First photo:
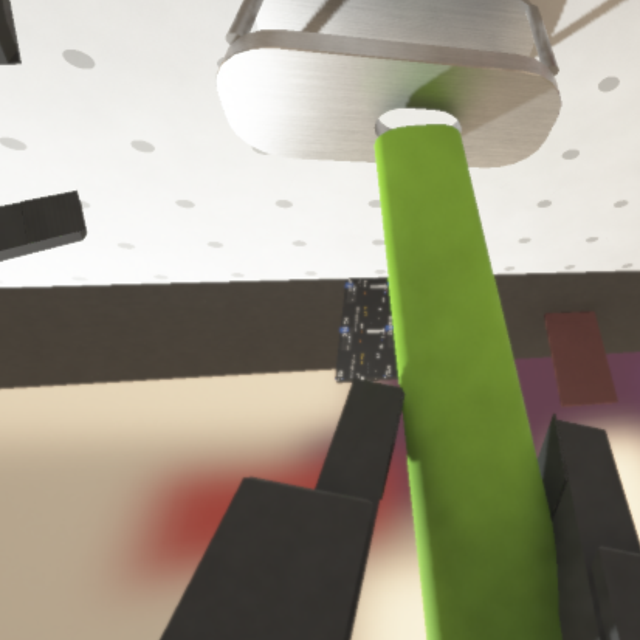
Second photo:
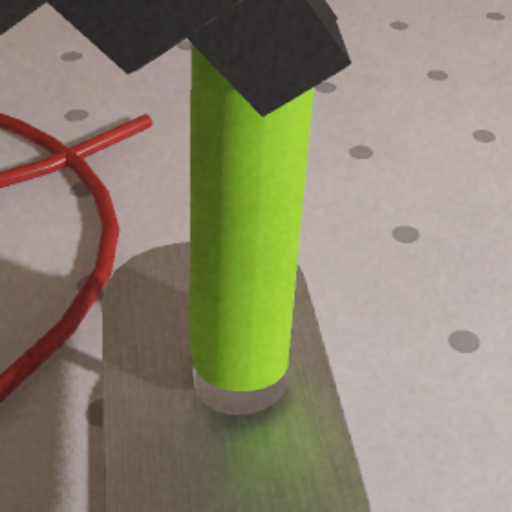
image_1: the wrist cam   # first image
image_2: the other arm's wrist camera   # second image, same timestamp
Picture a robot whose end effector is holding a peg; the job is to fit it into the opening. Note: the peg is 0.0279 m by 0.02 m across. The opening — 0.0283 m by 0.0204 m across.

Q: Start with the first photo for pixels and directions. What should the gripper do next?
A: Tilt the peg's rear end 8 degrees left and 8 degrees towards the camera, pivoting on its leading end. Then slide it straight in.
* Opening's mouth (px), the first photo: (418, 130)
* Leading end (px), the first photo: (418, 141)
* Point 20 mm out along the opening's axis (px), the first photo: (418, 181)
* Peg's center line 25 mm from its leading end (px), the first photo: (430, 215)
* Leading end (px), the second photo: (238, 349)
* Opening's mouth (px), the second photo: (239, 364)
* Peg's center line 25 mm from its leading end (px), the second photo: (242, 249)
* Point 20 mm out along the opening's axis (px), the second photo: (233, 299)
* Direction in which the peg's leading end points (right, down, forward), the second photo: [-0.12, 0.82, 0.56]
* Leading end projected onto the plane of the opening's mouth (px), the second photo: (239, 364)
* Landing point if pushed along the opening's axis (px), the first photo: (418, 130)
